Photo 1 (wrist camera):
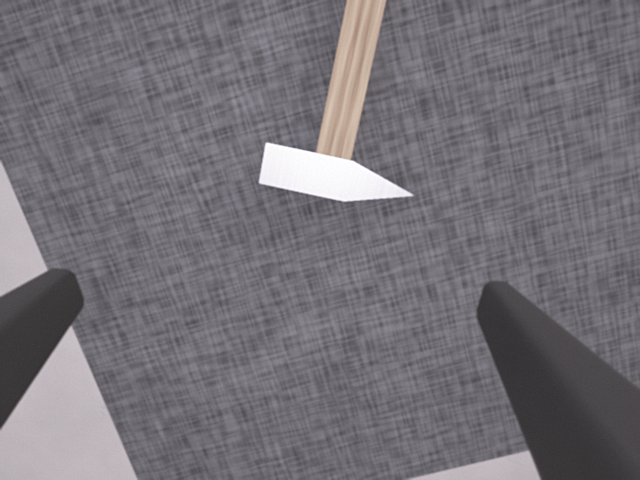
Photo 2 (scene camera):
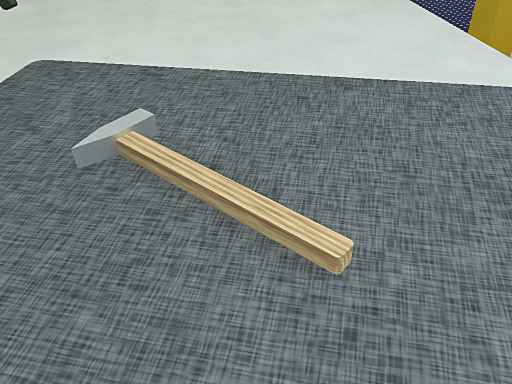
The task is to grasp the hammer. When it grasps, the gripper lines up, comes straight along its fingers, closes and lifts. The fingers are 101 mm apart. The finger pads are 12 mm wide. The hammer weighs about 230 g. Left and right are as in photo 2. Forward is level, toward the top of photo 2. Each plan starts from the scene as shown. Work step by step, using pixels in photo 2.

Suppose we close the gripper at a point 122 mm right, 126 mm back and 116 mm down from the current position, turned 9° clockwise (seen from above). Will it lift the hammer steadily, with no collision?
Open fingertips: [182, 250] and [279, 173]
Their height above the table: 11 mm
Way in: clear.
The fingers overlap it by 7 mm from their tips.
Width at the pads: 18 mm
Once gripped, the pads press on it about 5° from head-on.
Weight: about 230 g
Center of mass: [134, 142]
That's more twist than the pads can resist.
Answer: No.

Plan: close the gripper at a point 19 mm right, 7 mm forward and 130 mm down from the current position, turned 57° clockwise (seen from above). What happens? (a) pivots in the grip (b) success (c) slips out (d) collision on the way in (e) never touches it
Open fingertips: [79, 134] and [186, 128]
Their height above the table: -3 mm
Way in: a finger hits the table at [190, 122].
Answer: d
